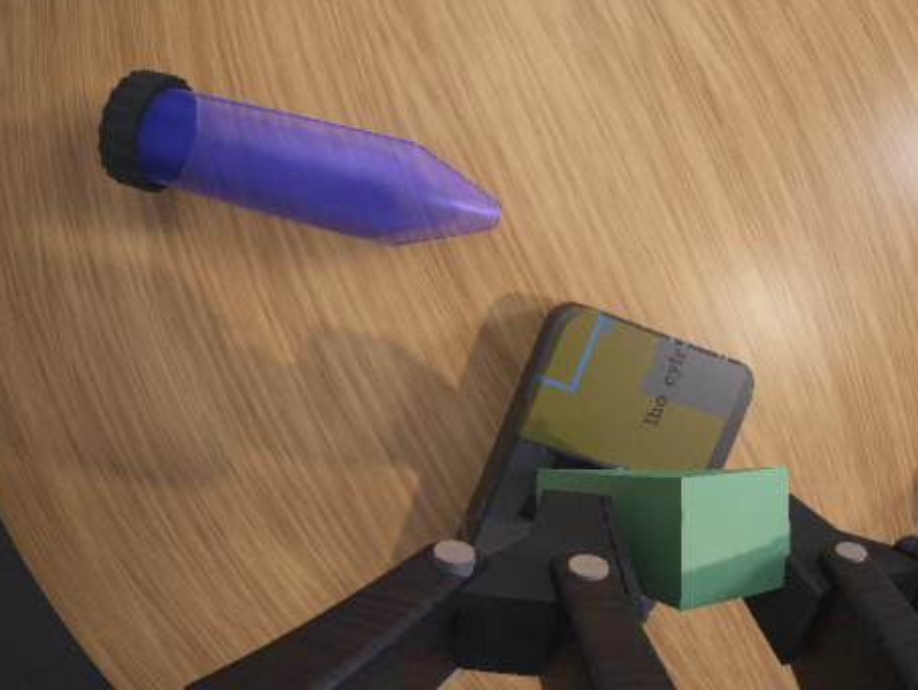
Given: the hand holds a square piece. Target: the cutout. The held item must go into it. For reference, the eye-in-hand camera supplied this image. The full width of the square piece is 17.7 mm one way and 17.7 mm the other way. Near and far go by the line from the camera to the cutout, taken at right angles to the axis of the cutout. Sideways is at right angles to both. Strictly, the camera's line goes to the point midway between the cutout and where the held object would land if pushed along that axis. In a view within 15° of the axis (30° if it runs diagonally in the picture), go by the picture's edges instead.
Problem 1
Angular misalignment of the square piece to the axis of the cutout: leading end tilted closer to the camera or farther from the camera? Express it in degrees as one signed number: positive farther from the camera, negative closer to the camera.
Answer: 15
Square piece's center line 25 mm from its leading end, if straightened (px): (599, 558)
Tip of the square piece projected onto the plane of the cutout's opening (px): (568, 495)

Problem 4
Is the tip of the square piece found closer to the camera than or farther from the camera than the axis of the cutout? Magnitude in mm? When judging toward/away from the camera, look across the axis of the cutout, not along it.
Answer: 0.0 mm
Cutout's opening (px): (568, 495)
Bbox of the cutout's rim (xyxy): [518, 452, 617, 535]
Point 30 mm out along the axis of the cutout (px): (599, 557)
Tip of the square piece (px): (573, 505)
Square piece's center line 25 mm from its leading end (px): (618, 515)
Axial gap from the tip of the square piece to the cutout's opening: 5.5 mm

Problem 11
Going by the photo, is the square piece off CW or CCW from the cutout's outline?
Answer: It's off 15° CCW.

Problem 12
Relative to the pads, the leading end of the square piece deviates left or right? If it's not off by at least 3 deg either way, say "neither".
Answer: Left
